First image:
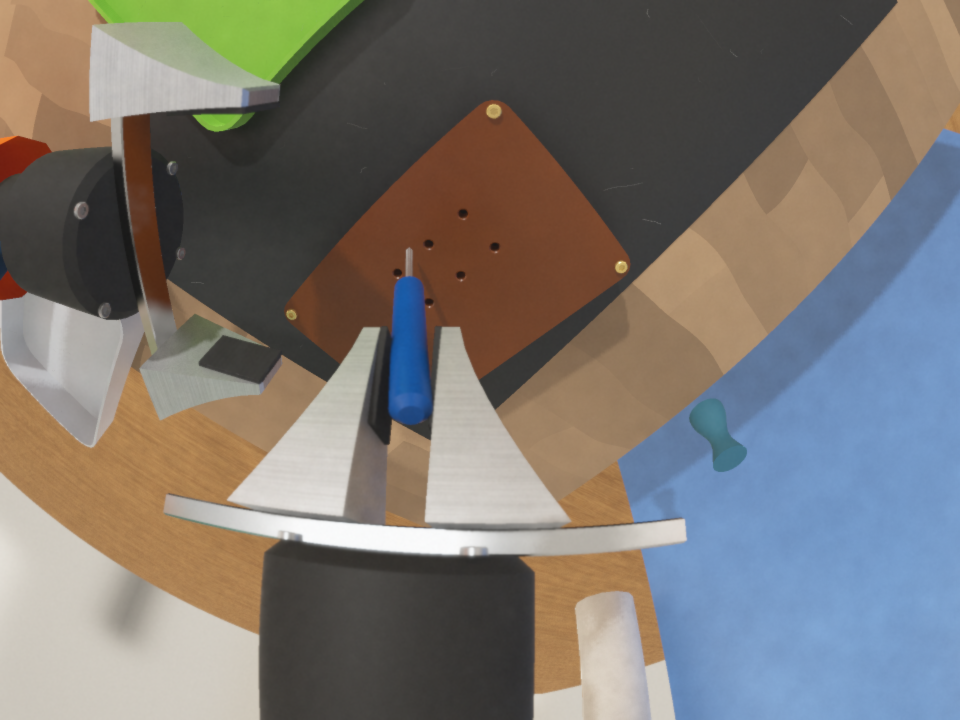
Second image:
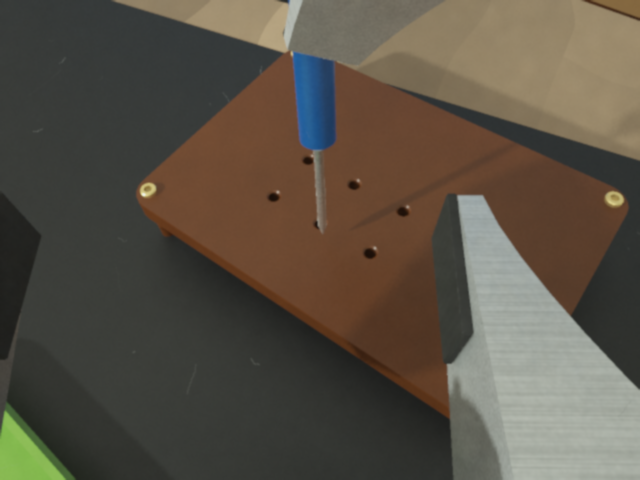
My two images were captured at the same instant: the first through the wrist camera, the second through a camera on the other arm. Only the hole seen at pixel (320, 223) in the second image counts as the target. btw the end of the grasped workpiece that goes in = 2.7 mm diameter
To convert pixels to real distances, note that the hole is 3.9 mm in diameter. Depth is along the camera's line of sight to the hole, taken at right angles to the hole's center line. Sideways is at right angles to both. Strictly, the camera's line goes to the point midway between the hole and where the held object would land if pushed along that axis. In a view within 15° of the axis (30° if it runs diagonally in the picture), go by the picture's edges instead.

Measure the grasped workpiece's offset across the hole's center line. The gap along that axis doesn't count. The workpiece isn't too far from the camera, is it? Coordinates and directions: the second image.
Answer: No, it isn't.
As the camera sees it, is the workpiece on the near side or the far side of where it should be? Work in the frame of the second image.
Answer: the near side
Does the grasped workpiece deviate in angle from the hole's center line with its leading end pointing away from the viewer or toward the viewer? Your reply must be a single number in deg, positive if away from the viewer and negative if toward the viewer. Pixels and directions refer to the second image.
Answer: -9
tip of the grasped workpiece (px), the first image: (409, 247)
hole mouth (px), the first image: (428, 244)
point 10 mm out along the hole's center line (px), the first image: (425, 252)
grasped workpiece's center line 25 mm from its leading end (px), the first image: (409, 273)
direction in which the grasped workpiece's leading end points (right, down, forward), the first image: [-0.15, -0.61, 0.78]
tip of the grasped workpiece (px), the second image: (322, 233)
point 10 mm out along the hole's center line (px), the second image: (318, 205)
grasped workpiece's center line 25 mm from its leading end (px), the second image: (319, 173)
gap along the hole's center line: 4.7 mm
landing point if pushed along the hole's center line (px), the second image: (323, 241)
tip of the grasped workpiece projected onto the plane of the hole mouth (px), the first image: (411, 243)
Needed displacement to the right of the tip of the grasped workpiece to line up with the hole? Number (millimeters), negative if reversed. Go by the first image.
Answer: 6.9
